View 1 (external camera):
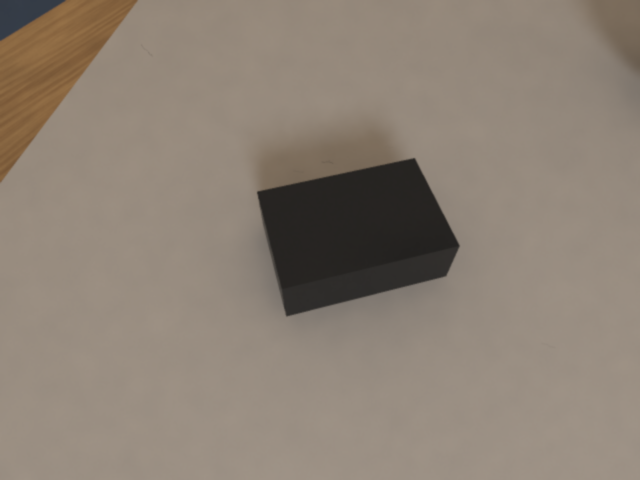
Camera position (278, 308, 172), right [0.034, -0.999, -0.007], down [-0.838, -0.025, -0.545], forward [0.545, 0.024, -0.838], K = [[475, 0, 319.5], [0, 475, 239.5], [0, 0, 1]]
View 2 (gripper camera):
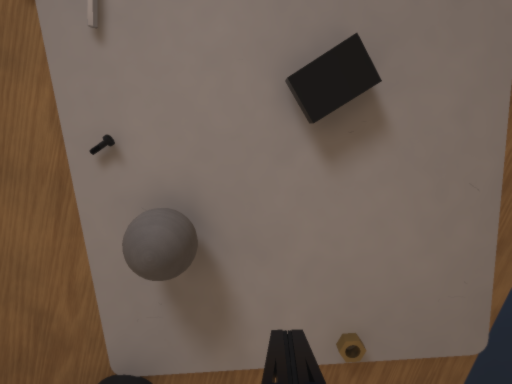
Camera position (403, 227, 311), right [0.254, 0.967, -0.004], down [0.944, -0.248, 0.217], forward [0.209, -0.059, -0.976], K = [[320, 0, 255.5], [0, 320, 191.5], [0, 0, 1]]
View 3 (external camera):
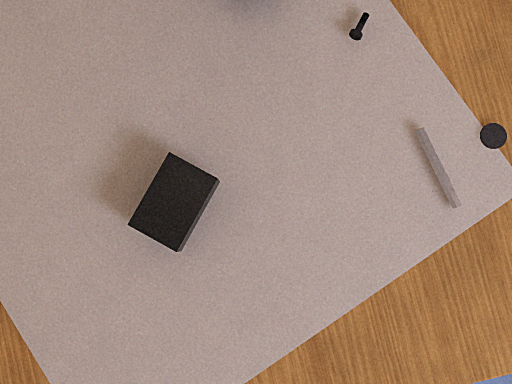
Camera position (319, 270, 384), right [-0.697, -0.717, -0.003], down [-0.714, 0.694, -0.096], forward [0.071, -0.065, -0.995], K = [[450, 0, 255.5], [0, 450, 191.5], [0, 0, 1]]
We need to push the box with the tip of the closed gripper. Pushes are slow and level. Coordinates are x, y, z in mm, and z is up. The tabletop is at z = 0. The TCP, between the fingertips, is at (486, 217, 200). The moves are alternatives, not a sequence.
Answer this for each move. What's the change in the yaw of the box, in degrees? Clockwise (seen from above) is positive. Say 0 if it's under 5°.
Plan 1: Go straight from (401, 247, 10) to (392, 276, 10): 0
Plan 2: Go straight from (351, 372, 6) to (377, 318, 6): 0
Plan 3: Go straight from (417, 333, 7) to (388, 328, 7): -21
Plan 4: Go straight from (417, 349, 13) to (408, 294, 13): 15
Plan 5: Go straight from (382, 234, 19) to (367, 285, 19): 28
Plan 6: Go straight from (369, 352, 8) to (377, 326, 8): 0
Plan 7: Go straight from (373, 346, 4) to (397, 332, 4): 28
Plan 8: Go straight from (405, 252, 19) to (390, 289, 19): 0
